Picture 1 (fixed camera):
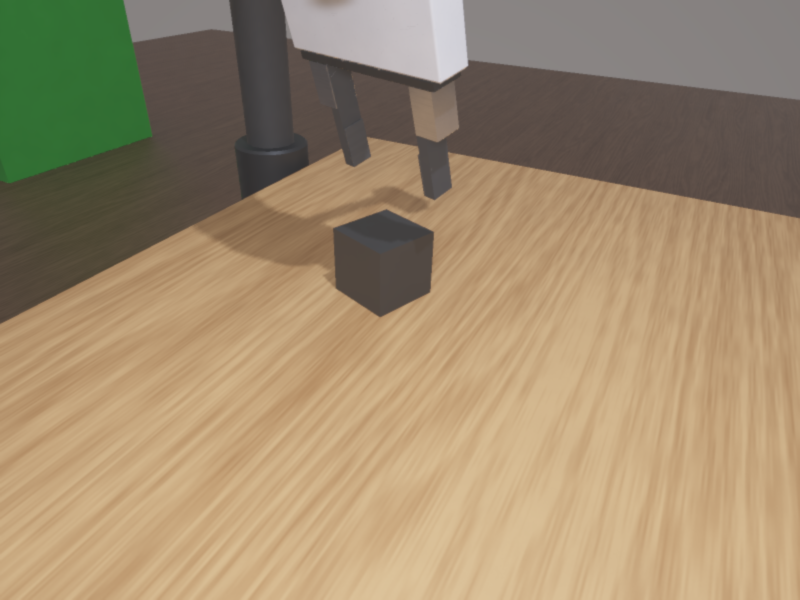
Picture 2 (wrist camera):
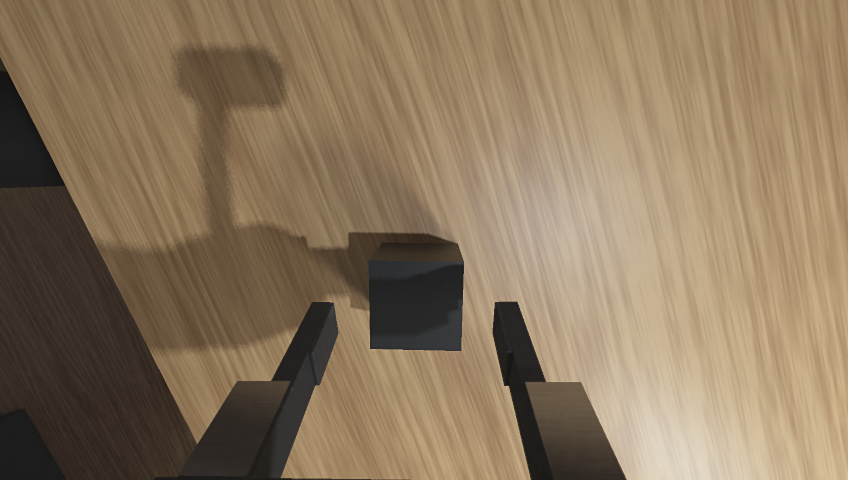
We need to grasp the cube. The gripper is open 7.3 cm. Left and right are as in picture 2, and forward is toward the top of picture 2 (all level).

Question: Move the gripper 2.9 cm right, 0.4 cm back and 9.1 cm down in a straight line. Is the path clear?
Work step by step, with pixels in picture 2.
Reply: Path of the gripper's tip: (414, 317) to (462, 273)
Height above the table: 9.6 cm to 0.5 cm
After 4.2 cm, a finger hits the cube at (376, 306).
Answer: No.
